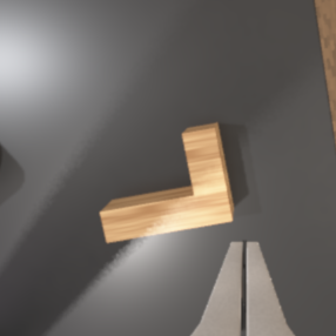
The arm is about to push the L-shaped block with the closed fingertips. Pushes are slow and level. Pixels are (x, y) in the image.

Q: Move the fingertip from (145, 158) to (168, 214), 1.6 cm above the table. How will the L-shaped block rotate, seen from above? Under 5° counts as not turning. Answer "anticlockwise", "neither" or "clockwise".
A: anticlockwise
